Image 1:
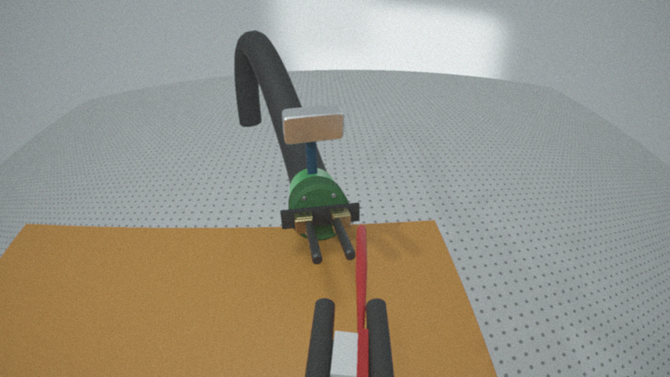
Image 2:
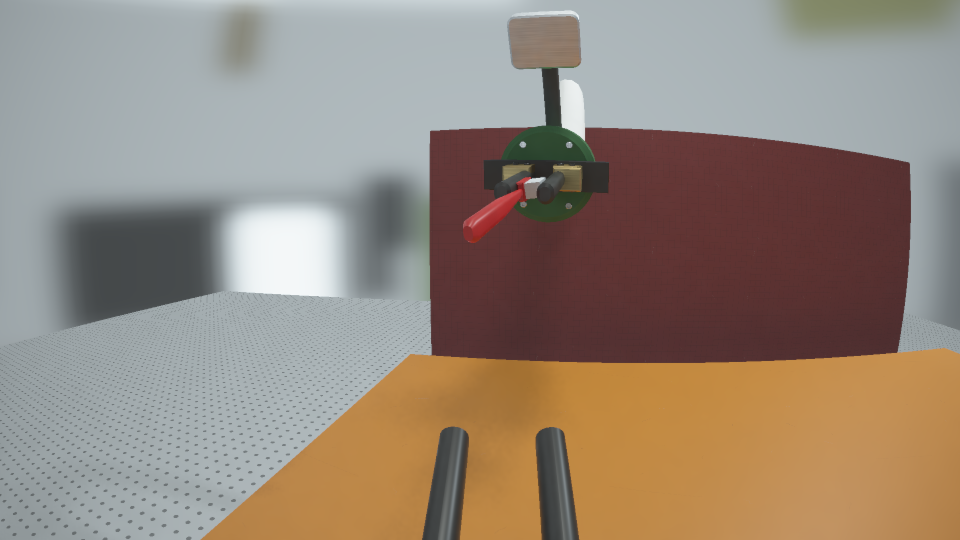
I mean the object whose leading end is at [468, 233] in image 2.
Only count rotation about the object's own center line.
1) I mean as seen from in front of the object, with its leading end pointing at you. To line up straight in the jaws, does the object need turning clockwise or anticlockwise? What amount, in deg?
8° clockwise
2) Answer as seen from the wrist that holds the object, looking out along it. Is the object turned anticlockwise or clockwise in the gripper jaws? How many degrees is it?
8° clockwise
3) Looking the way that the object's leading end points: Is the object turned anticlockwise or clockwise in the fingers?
clockwise
